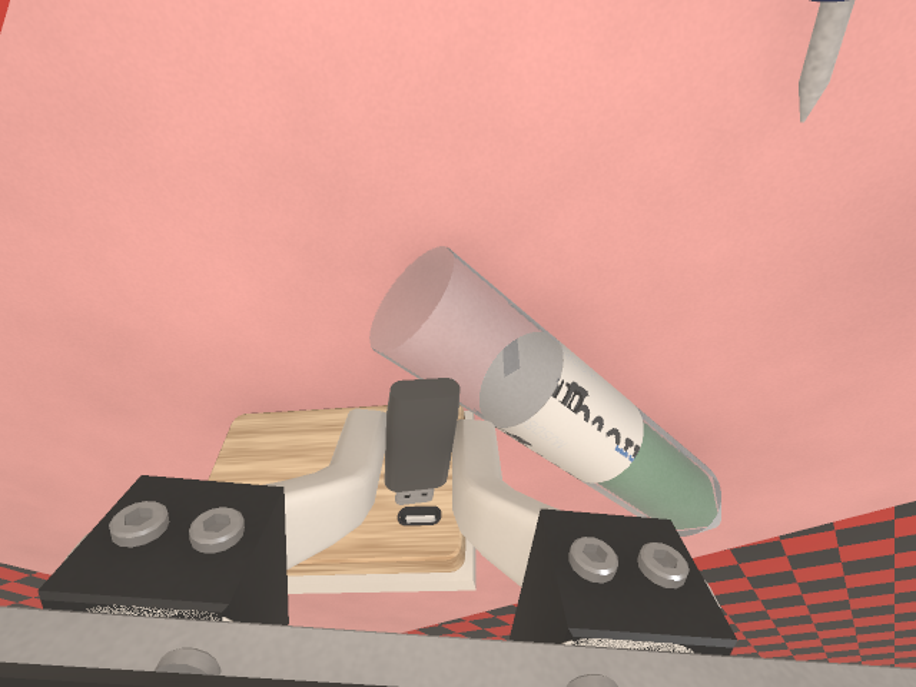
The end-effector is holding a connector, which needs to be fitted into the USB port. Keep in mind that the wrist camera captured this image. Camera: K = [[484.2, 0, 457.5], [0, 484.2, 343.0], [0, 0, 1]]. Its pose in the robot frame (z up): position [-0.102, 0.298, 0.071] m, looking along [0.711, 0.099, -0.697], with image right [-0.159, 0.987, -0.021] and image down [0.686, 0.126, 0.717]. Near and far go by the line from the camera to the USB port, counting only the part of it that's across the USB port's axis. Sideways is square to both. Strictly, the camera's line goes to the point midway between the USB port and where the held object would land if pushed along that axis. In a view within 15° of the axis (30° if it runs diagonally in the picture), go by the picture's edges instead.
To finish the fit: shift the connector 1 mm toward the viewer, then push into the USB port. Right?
No. That move goes the wrong way. Tilt the connector's rear end 15° to the left, pivoting on its tip. Twist it 13° clockwise, as seen from its rear end. Shift the connector 1 mm away from the viewer. Then guide it straight in.
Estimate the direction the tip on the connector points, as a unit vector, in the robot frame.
[0.99, 0.05, 0.10]
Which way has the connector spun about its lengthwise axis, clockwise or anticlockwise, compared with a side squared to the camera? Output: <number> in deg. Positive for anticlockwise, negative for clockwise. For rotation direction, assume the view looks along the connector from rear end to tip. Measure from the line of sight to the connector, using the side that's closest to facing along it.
13
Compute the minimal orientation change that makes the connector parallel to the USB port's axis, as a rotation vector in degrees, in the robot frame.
[-2, 6, 14]
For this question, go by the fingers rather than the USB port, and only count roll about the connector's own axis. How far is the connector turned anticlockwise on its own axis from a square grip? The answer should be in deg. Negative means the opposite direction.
13
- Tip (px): (414, 498)
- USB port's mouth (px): (419, 515)
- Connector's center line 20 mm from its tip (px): (420, 440)
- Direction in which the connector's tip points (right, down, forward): [-0.12, 0.76, 0.64]
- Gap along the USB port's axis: 9 mm
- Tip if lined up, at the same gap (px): (411, 497)
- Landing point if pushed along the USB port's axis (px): (421, 517)
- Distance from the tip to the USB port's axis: 1 mm
